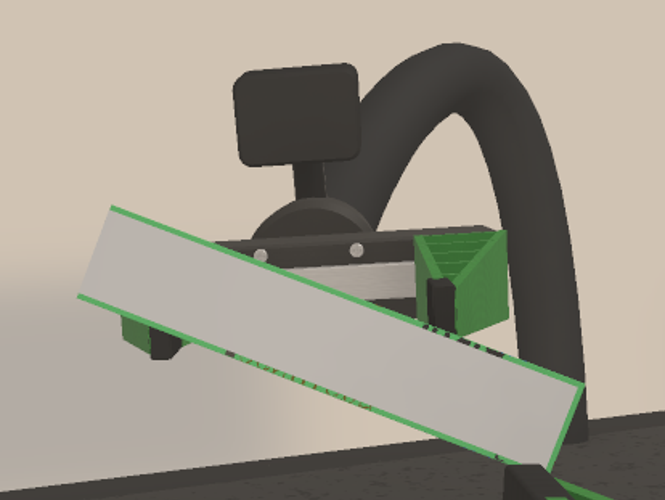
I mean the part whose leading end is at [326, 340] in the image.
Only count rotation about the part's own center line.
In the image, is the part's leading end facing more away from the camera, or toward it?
toward

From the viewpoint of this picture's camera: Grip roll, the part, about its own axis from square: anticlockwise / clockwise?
clockwise

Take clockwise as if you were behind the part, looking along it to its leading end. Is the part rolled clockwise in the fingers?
no

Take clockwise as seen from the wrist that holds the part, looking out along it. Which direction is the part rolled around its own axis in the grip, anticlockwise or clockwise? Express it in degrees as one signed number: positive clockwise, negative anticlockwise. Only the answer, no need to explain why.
-24

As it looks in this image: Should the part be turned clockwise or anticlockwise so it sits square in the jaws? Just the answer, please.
anticlockwise
